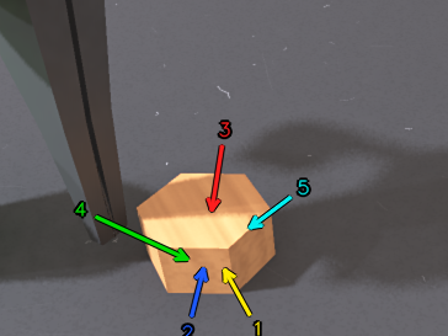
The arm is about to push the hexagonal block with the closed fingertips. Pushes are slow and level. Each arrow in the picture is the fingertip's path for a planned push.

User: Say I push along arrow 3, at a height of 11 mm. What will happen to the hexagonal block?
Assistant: It slides along with almost no turn.
